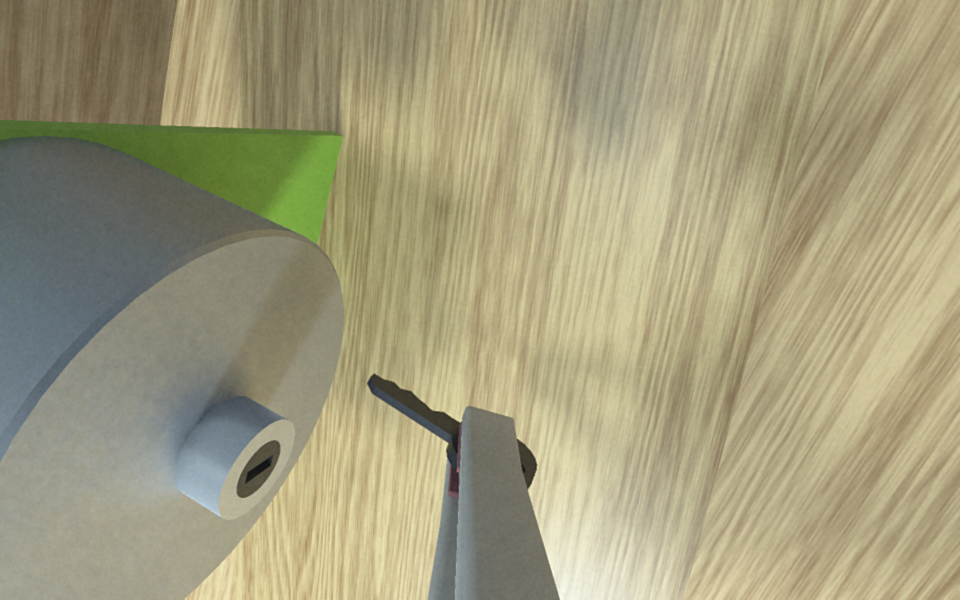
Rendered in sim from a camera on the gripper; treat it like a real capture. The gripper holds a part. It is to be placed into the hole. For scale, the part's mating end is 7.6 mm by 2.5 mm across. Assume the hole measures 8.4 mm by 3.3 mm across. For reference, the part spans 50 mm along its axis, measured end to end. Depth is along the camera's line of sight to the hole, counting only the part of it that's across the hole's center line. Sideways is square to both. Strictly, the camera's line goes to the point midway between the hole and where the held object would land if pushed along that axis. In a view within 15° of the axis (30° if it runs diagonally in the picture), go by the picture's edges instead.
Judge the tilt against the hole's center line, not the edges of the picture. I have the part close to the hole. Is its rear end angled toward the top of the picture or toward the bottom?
Bottom
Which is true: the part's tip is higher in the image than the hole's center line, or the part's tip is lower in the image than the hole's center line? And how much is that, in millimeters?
higher, 31 mm
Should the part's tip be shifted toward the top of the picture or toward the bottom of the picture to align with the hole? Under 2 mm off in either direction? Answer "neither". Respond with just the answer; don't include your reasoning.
down
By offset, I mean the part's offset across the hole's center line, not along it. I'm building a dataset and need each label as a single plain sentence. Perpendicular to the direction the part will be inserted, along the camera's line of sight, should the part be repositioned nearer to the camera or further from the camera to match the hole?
It should be repositioned nearer to the camera.
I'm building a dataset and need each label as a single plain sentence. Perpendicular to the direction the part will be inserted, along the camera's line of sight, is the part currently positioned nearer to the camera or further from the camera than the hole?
It is positioned further from the camera.
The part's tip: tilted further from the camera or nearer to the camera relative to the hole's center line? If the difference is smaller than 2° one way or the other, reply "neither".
nearer
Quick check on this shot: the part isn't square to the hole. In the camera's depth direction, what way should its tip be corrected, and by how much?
Away from the camera, 10°
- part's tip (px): (370, 378)
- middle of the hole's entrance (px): (259, 468)
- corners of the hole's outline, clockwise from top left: (247, 472), (273, 454), (270, 465), (244, 484)
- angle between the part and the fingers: 73°
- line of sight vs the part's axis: 79°
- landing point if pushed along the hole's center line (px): (363, 374)
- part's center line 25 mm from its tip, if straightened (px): (451, 420)
